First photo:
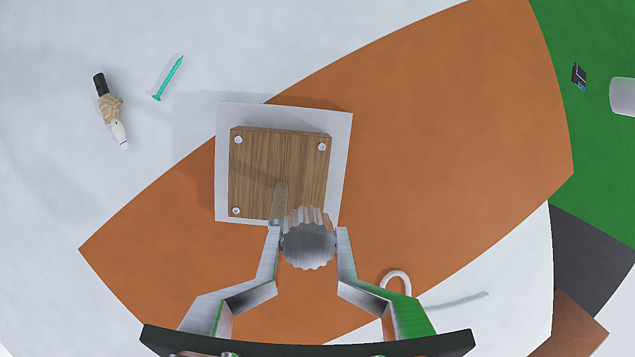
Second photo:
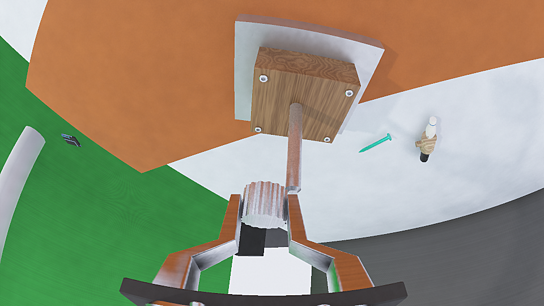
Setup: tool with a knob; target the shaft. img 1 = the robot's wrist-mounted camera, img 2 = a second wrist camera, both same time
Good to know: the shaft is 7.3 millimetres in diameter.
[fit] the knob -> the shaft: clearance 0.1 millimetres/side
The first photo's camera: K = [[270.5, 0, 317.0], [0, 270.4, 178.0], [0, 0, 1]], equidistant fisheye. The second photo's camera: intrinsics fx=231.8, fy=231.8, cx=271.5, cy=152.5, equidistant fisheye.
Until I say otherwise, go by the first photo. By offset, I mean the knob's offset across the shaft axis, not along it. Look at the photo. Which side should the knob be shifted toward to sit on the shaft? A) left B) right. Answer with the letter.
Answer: A
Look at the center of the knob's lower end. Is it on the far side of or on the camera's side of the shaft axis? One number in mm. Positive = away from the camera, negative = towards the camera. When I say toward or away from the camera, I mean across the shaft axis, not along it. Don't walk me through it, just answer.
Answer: -0.7
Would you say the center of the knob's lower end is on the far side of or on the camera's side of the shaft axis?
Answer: Camera's side
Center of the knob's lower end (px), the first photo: (307, 227)
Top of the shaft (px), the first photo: (276, 228)
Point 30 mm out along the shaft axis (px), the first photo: (271, 273)
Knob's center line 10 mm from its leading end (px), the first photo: (308, 240)
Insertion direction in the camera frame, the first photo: [-0.09, -0.27, 0.96]
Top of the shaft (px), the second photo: (292, 192)
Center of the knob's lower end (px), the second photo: (266, 191)
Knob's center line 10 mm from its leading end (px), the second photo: (264, 211)
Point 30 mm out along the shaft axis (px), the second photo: (289, 258)
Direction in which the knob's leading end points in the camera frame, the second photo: [0.07, -0.82, 0.57]
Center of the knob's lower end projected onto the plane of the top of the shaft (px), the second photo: (266, 190)
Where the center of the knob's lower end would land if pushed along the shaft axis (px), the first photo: (307, 227)
